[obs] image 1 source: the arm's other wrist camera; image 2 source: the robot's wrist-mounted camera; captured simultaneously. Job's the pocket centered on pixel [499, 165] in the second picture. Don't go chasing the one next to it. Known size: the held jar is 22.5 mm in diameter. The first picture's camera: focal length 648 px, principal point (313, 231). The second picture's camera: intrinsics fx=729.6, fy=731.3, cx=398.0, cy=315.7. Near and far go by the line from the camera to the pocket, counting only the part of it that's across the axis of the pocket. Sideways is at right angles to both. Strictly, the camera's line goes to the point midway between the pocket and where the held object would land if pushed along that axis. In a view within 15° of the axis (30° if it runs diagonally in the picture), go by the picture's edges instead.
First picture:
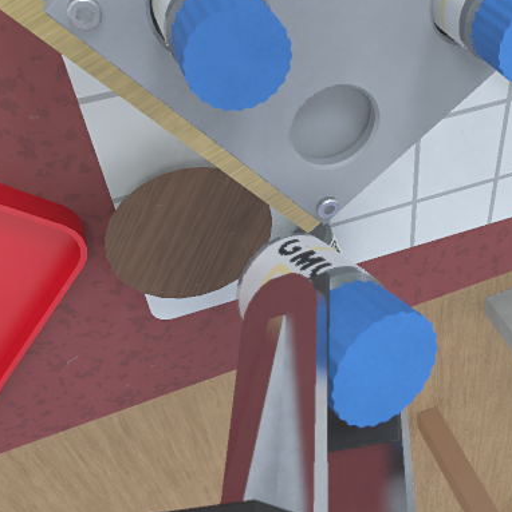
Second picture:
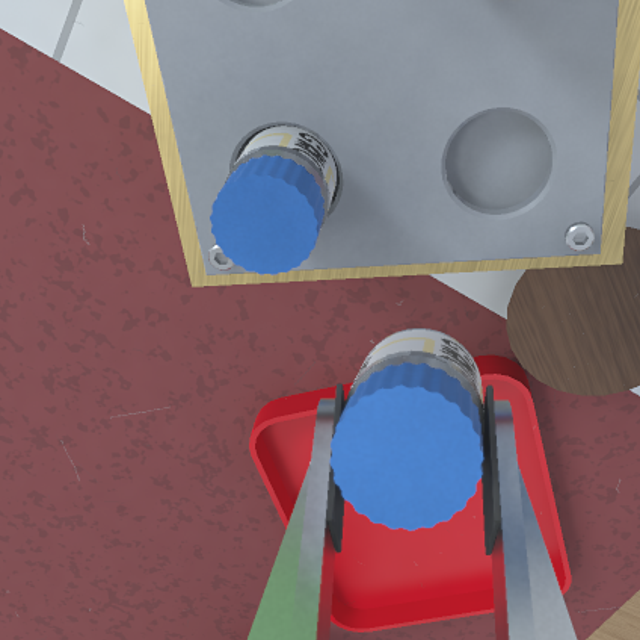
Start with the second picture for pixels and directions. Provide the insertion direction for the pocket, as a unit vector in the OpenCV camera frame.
[0.02, -0.50, 0.87]
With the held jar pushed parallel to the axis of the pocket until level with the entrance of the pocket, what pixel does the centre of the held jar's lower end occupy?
(419, 266)
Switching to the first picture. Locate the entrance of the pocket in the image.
(335, 128)
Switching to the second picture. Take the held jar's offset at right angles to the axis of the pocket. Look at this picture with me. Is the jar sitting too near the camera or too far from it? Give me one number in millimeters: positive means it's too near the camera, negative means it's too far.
-22.4 mm
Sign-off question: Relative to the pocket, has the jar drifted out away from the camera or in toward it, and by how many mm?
Out away from the camera, 22.4 mm
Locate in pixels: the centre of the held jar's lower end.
(420, 385)
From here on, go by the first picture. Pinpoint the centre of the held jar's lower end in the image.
(282, 280)
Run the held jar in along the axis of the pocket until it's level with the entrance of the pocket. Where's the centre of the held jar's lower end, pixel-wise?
(223, 151)
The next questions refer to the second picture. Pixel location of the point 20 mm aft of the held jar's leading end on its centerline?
(413, 422)
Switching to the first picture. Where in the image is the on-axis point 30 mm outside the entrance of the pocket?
(380, 191)
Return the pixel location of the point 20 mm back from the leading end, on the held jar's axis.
(336, 326)
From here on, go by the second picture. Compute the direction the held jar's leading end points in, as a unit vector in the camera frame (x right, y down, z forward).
[0.09, -0.20, 0.98]
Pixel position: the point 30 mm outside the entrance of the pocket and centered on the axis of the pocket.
(514, 216)
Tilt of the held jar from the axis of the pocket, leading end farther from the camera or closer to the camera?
farther
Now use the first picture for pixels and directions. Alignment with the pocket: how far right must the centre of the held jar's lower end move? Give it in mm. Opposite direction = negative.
+28.5
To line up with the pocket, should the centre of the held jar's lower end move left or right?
right
